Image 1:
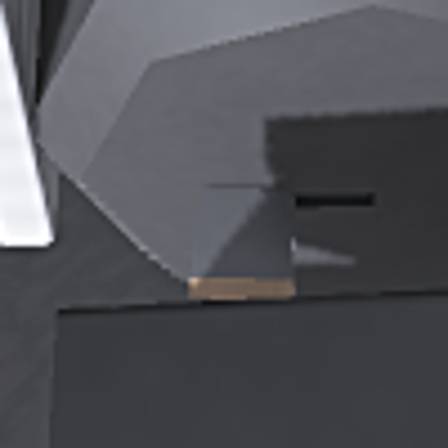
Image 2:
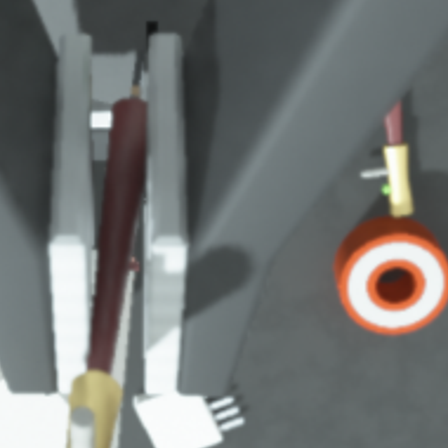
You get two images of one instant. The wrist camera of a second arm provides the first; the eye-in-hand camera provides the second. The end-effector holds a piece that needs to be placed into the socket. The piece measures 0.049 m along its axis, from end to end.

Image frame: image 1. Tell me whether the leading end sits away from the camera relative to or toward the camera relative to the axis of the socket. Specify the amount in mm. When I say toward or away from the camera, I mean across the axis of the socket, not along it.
Toward, 1 mm

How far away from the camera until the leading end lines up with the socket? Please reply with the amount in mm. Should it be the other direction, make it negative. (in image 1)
1

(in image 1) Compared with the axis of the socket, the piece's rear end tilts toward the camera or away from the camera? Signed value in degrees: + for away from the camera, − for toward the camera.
-6

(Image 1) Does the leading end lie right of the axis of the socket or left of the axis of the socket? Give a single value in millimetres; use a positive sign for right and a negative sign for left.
-3

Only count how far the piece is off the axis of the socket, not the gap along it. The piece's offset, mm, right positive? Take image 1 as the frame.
-3 mm

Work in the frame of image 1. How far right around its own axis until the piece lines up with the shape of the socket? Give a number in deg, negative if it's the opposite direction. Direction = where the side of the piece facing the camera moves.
-2
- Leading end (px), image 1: (248, 193)
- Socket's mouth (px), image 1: (322, 200)
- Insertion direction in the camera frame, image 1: [0.00, -0.80, 0.60]
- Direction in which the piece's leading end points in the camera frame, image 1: [0.04, -0.73, 0.69]
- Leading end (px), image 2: (140, 63)
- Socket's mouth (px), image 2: (152, 38)
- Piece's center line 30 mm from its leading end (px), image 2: (97, 377)
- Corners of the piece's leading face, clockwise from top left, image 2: (137, 50), (144, 50), (143, 75), (136, 75)
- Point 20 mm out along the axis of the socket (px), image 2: (154, 233)
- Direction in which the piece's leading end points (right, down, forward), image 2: [0.13, -0.82, 0.56]
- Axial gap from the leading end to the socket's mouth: 0 mm
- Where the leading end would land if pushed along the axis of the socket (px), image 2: (140, 61)
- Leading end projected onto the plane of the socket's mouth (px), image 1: (248, 188)
